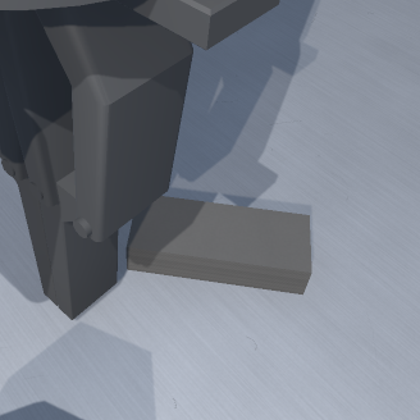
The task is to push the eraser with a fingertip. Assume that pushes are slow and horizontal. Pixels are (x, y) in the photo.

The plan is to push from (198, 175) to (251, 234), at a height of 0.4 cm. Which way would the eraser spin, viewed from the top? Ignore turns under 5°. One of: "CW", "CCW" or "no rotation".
CW
